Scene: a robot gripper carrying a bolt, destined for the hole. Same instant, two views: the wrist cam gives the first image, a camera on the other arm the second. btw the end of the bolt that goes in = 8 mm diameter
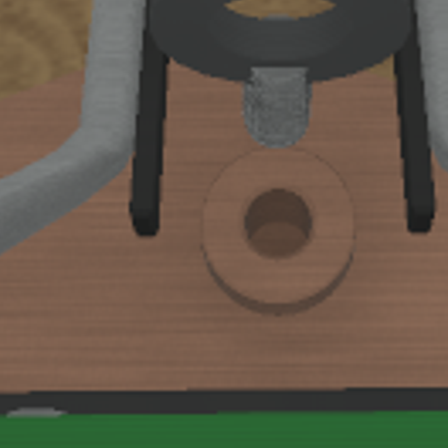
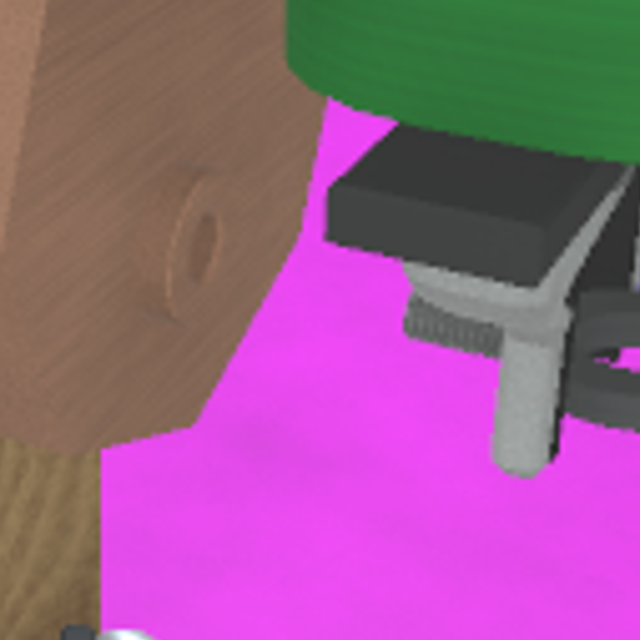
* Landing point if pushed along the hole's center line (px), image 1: (278, 209)
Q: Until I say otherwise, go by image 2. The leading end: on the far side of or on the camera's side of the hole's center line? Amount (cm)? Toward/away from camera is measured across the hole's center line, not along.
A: 0.07 cm to the far side
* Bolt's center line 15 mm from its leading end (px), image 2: (535, 335)
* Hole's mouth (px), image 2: (206, 249)
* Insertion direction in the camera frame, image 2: [-0.84, -0.22, 0.49]
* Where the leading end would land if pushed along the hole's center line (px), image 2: (205, 258)
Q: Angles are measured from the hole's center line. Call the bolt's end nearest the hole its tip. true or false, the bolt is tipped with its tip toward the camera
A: false
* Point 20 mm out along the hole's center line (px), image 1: (277, 158)
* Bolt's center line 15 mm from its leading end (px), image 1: (278, 60)
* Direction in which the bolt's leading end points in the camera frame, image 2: [-0.83, -0.20, 0.52]
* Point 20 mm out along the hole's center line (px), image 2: (350, 283)
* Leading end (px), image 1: (276, 117)
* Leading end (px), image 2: (414, 308)
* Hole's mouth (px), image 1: (278, 219)
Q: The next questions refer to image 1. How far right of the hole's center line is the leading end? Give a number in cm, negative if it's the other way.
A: 0.00
